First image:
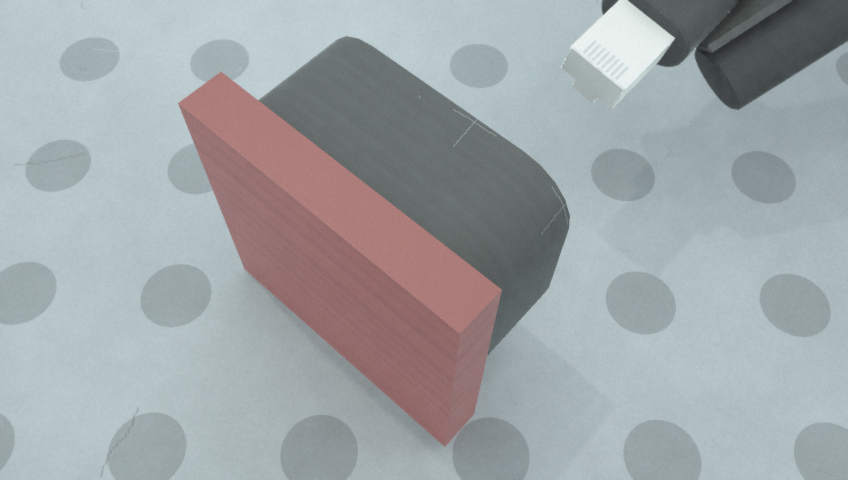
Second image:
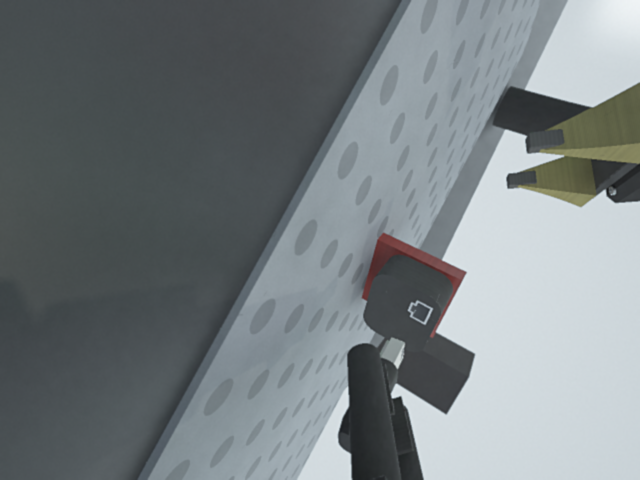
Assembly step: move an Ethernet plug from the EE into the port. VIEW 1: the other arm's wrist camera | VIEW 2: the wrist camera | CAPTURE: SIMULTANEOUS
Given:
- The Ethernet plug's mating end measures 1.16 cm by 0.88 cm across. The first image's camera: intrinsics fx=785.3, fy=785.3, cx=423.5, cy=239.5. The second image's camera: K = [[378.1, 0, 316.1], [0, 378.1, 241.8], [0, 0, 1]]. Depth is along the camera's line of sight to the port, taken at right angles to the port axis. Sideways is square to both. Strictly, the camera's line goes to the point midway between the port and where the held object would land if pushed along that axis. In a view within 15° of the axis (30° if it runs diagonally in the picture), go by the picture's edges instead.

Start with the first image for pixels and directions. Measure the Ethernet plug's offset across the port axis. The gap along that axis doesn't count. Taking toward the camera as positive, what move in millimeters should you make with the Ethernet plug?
1.7 mm
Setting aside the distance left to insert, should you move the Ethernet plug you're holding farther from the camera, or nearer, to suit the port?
Nearer
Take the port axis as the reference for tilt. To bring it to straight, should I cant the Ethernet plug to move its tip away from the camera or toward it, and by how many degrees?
Tip toward the camera, 3°
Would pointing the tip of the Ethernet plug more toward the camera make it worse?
No
